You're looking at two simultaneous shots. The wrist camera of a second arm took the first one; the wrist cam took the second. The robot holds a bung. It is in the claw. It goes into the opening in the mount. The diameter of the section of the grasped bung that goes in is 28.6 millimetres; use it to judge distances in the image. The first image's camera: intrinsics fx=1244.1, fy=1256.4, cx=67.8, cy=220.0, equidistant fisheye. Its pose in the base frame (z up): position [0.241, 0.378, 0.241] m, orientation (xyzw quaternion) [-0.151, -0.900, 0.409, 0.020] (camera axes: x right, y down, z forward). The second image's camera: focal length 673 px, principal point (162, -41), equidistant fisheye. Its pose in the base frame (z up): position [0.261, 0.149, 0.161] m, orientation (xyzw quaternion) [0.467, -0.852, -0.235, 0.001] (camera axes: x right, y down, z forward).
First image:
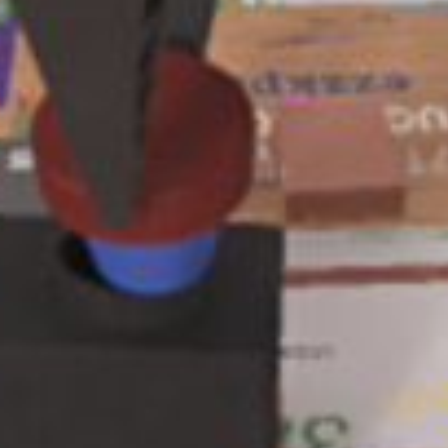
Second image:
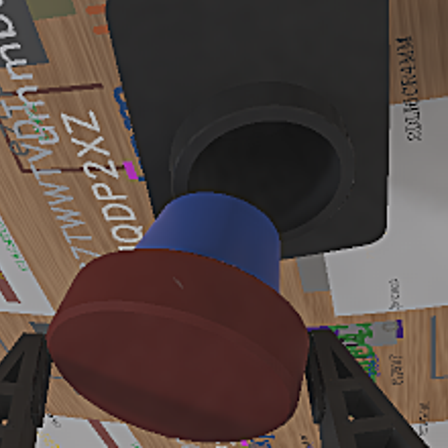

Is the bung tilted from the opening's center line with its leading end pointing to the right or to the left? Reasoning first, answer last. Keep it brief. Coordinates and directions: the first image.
Leading end at (154, 247)
20 mm back along its center line: (147, 172)
If it were straight, that would be at (152, 154)
The difference has a component of 5.8 px to the left
At about 5.44 px/mm, that's 5.8 / 5.44 = 1.1 mm
Its back end leans asin(1.1 / 20) = 3° that way, so its leading end points to the right
Final answer: right

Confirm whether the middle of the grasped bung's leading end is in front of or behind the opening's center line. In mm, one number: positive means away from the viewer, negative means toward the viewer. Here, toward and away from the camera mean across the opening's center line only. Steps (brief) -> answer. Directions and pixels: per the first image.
The first image: leading end at (154, 247), opening at (129, 248)
The second image: leading end at (218, 237), opening at (265, 182)
Let g be the gap along the axis, d the offset away from the first image's camera, and s the offset to the right in the first image
s ≈ 5.0 mm
In the first image it looks 0.0 mm out along the axis: 0.86 g + 0.51 d - 0.01 s = 0.0
In the second image it looks -10.2 mm across the axis (right is positive): 1.0 d + 0.08 s = -10.2
Solving: g = 6.3 mm, d = -10.6 mm
Final answer: -10.6

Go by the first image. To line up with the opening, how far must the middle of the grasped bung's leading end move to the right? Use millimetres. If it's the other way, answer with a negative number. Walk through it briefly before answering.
Leading end at (154, 247), opening at (129, 248)
Gap along the axis ≈ 6.4 mm
Pushed straight in, it lands at (154, 275)
Its miss has a component of 25.0 px to the right
Scale that way ≈ 5.0 px/mm
Offset = 25.0 / 5.0 = 5.0 mm
Final answer: -5.0

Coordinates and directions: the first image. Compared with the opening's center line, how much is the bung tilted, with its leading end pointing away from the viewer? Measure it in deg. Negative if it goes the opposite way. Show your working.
If it were straight, the bung would be seen about 59° from end-on
It's seen about 43° from end-on
Its back end leans 59 - 43 = 16° toward the viewer, so its leading end points away from the viewer
Final answer: +16
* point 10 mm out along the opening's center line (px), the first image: (127, 204)
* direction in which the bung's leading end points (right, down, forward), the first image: [0.11, 0.69, 0.71]
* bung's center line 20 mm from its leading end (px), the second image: (189, 321)
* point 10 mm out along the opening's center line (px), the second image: (271, 219)
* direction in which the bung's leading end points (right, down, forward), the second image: [0.29, -0.39, 0.87]
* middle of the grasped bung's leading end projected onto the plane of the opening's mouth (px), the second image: (216, 214)

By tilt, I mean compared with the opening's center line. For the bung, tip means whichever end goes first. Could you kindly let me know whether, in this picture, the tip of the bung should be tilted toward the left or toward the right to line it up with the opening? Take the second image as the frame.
The tip should be tilted toward the left.

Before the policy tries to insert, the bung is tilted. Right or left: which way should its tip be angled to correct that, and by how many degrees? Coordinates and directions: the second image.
Left, 17 degrees
